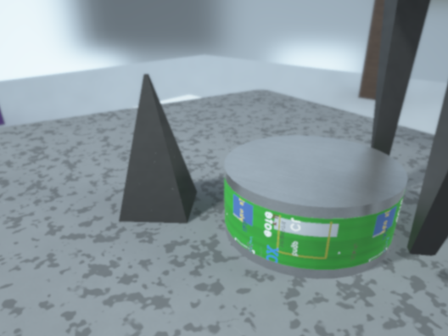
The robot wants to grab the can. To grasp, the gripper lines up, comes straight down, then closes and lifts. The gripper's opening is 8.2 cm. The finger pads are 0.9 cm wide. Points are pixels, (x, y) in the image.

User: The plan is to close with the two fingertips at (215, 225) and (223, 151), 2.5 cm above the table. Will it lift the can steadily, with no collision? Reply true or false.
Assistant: false
